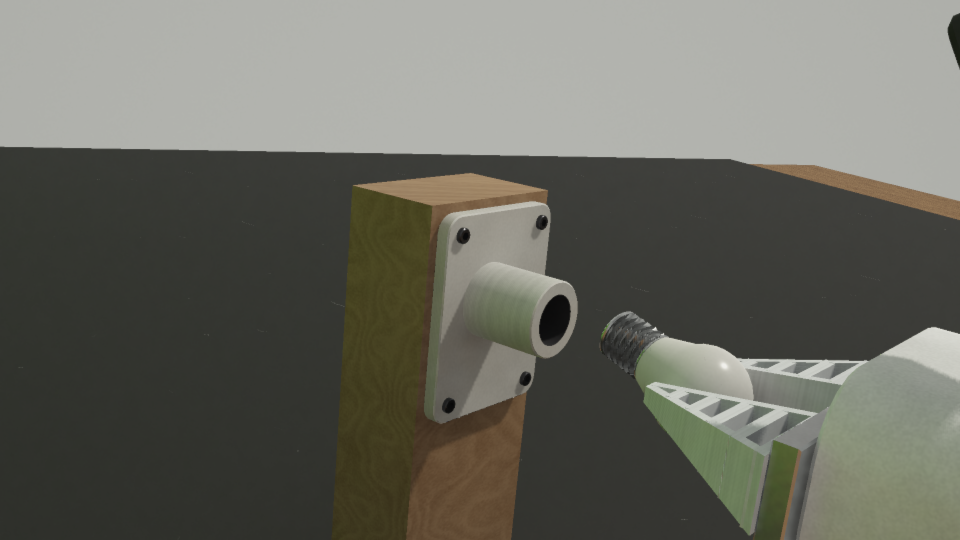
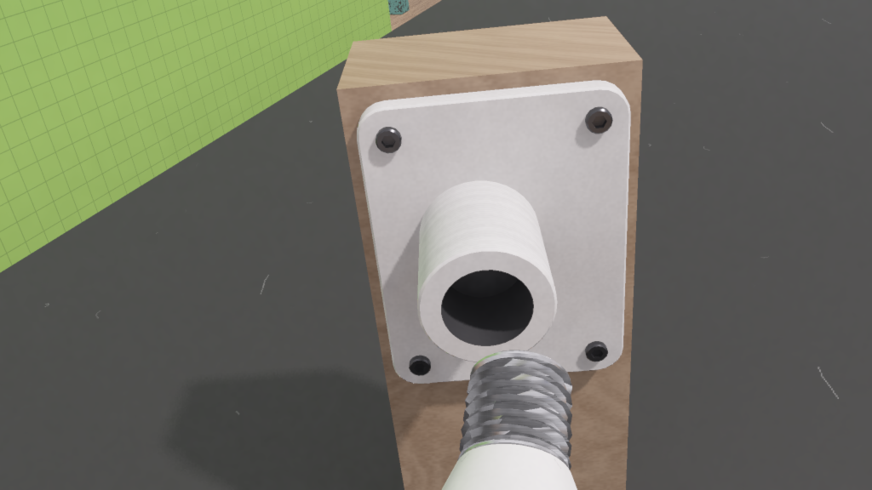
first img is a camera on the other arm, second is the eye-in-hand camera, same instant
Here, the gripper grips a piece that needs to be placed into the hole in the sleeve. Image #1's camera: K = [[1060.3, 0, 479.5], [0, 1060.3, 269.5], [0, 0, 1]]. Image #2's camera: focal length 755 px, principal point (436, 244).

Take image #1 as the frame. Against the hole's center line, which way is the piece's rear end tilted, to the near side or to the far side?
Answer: near side
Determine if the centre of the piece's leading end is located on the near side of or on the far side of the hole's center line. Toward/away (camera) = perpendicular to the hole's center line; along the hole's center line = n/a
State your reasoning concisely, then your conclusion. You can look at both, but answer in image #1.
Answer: Image #1: leading end at (617, 332), hole at (555, 320)
Image #2: leading end at (520, 379), hole at (487, 309)
Let g be the gap along the axis, d the offset away from image #1's camera, and s the offset downward in image #1
s ≈ -1.8 mm
In image #1 it looks 16.6 mm out along the axis: 0.84 g + 0.54 d = 16.6
In image #2 it looks 3.4 mm across the axis (right is positive): 0.93 d - 0.36 s = 3.4
Solving: g = 17.9 mm, d = 3.0 mm
Answer: far side
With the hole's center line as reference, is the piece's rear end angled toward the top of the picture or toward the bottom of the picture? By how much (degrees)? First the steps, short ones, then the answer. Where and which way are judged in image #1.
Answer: Leading end at (617, 332)
20 mm back along its center line: (672, 373)
If it were straight, that would be at (684, 353)
The difference has a component of 22.8 px toward the bottom of the picture
At about 4.0 px/mm, that's 22.8 / 4.0 = 5.7 mm
Its rear end leans asin(5.7 / 20) = 17° that way, so its leading end points toward the top of the picture
Answer: down, 17°
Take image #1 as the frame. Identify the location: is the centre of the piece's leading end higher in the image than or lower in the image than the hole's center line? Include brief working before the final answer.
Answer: Leading end at (617, 332), hole at (555, 320)
Gap along the axis ≈ 17.8 mm
Pushed straight in, it lands at (562, 315)
Its miss has a component of 6.5 px toward the top of the picture
Scale that way ≈ 3.69 px/mm
Offset = 6.5 / 3.69 = 1.8 mm
Answer: higher
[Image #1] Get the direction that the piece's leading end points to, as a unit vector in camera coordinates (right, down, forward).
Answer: [-0.60, -0.47, 0.64]
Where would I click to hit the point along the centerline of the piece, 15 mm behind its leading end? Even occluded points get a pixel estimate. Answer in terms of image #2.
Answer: (512, 482)
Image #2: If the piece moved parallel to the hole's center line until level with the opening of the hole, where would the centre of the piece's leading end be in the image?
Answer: (508, 303)
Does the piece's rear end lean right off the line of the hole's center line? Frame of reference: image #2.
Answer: no
